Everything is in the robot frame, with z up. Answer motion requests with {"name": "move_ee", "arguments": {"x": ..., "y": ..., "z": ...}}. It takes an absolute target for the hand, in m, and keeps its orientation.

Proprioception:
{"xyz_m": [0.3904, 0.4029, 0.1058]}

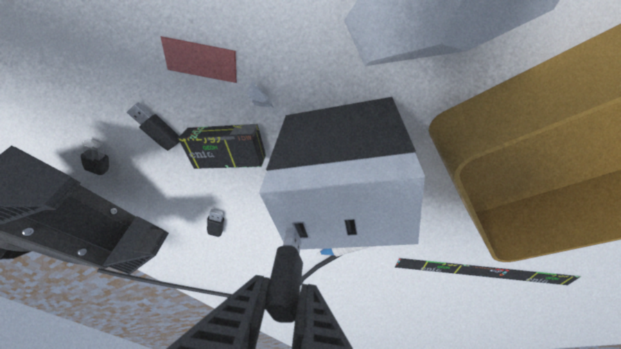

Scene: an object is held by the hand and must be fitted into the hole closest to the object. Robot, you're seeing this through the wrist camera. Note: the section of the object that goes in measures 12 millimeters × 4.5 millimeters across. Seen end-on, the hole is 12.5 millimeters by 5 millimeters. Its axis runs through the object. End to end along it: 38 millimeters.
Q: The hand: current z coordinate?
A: 0.1058 m
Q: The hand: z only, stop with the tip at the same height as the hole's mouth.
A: {"name": "move_ee", "arguments": {"x": 0.3904, "y": 0.4029, "z": 0.1018}}
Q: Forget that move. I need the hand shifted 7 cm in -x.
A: {"name": "move_ee", "arguments": {"x": 0.3204, "y": 0.4029, "z": 0.1058}}
